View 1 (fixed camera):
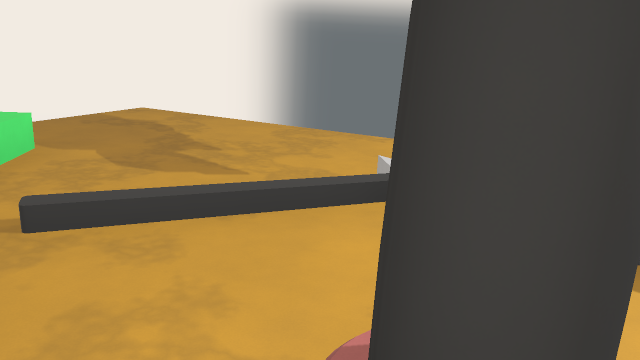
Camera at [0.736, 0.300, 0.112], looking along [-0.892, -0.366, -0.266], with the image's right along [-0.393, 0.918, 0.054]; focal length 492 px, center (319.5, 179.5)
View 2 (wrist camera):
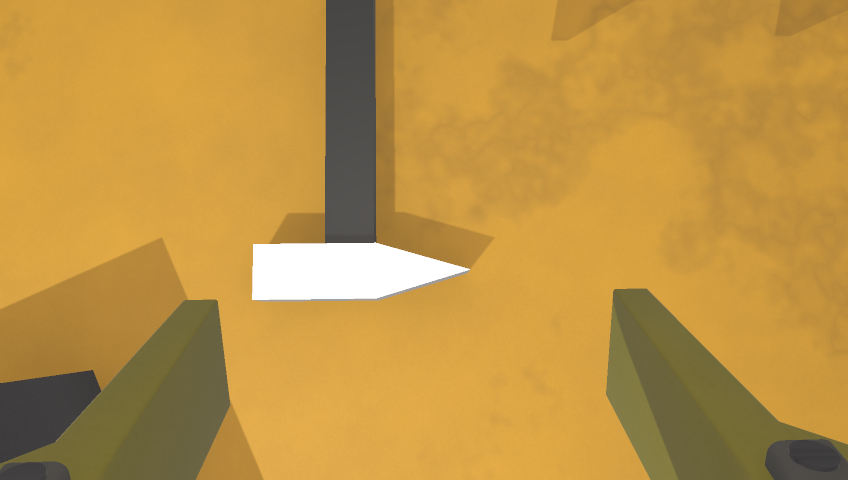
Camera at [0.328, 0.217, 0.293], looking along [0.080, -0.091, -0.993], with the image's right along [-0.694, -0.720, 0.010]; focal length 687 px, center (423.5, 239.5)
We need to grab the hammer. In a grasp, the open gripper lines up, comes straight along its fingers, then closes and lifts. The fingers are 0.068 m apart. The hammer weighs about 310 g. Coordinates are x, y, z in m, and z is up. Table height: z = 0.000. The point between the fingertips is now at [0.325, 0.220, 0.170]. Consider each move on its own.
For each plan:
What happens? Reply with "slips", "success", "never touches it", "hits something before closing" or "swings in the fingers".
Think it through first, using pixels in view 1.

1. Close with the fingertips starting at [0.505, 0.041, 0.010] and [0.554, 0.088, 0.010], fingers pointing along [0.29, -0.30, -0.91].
Open fingertips: [90, 190] and [83, 225]
Their height above the table: 0.010 m
Way in: clear.
The fingers overlap it by 0.012 m from their tips.
Width at the pads: 0.020 m
Once gripped, the pads press on it head-on.
Weight: about 310 g
Center of mass: [385, 185]
That's more twist than the pads can resist.
Answer: swings in the fingers

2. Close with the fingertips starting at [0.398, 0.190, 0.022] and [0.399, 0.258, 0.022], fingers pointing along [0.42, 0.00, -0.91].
Open fingertips: [356, 172] and [448, 186]
Their height above the table: 0.022 m
Way in: clear.
The fingers overlap it by 0.005 m from their tips.
They meet a corner or a slope.
That's too steep for friction to hold.
Answer: slips

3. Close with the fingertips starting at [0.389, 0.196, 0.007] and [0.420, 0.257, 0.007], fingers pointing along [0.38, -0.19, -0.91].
Open fingertips: [366, 190] and [438, 216]
Their height above the table: 0.007 m
Way in: a finger hits the hammer at [380, 175].
Answer: hits something before closing

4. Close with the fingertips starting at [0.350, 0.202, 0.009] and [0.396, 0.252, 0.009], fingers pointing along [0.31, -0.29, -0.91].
Open fingertips: [387, 176] and [438, 201]
Their height above the table: 0.009 m
Way in: a finger hits the hammer at [401, 161].
Answer: hits something before closing

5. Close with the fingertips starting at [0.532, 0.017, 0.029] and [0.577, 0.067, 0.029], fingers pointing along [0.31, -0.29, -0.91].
Open fingertips: [25, 164] and [11, 196]
Their height above the table: 0.029 m
Way in: clear.
Between the pads: nothing. They close 0.009 m short of it.
Answer: never touches it
